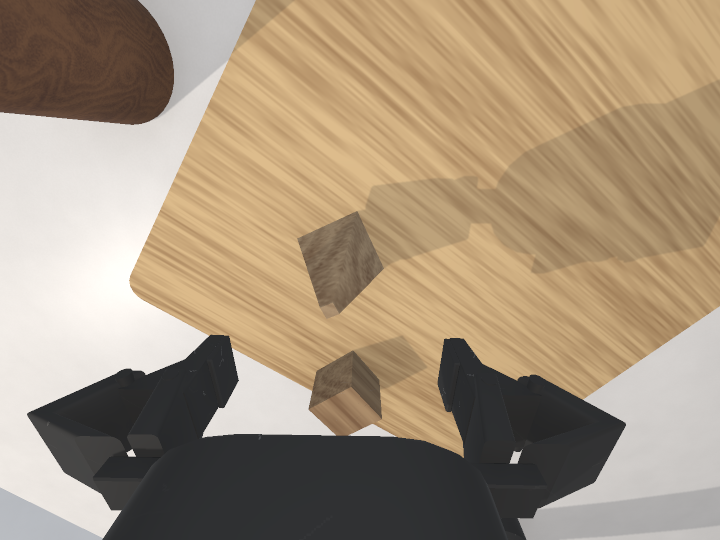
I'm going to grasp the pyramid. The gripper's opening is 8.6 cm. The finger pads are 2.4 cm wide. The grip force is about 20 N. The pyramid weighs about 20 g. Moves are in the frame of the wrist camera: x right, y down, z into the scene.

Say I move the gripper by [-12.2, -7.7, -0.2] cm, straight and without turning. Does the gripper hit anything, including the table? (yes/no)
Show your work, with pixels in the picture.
Path of the gripper's tip: [337, 360] to [39, 174]
Height above the table: 5.9 cm to 3.2 cm
After 4.5 cm, a finger hits the pyramid at [349, 303].
Answer: yes

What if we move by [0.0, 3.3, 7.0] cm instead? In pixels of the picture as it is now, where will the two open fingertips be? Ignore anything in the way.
[281, 374] and [410, 376]

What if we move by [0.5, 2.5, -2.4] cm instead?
[218, 454] and [476, 458]
